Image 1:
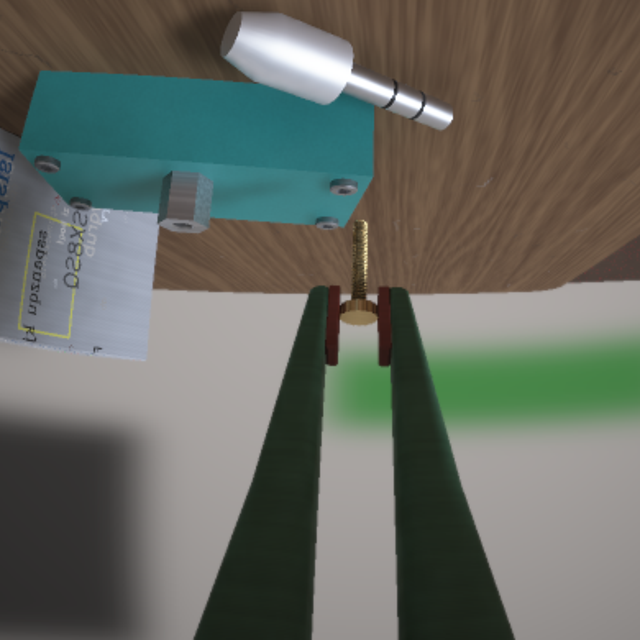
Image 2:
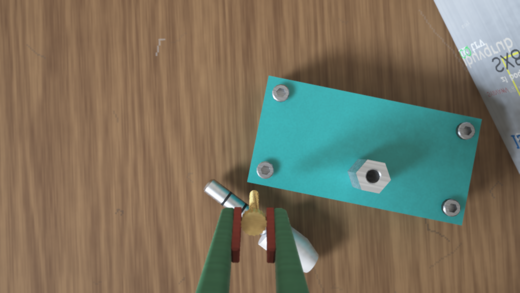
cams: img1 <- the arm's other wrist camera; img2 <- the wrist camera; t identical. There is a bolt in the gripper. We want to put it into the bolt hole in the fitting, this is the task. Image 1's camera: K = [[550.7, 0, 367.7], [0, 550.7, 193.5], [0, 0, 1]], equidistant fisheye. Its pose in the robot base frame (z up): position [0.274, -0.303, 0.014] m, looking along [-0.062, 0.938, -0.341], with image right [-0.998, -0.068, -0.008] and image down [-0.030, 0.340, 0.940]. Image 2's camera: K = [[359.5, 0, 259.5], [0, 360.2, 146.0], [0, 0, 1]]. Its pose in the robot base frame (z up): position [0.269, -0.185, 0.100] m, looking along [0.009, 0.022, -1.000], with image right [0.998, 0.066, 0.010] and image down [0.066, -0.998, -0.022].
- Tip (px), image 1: (360, 223)
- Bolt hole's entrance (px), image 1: (182, 226)
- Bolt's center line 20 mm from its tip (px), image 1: (358, 315)
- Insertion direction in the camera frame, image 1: [0.01, -0.94, 0.34]
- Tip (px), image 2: (254, 194)
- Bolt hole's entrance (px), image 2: (373, 176)
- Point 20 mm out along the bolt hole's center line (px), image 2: (397, 181)
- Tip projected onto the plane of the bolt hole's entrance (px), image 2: (254, 194)
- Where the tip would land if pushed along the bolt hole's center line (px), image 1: (360, 221)
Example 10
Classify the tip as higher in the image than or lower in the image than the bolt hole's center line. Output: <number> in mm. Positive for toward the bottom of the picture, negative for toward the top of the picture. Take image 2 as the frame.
6
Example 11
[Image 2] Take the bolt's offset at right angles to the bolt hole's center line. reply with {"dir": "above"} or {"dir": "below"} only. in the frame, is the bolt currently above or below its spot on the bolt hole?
{"dir": "below"}
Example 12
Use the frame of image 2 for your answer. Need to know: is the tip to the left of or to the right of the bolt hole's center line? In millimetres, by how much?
Left, 39 mm
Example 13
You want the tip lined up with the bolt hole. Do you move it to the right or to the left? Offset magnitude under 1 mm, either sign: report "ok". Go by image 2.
Right
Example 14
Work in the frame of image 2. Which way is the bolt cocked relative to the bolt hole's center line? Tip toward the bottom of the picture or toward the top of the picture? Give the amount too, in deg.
Up, 16°
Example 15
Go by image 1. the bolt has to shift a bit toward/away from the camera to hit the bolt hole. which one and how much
away, 13 mm
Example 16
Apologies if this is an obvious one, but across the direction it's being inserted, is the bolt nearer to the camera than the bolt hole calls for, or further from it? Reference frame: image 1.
nearer
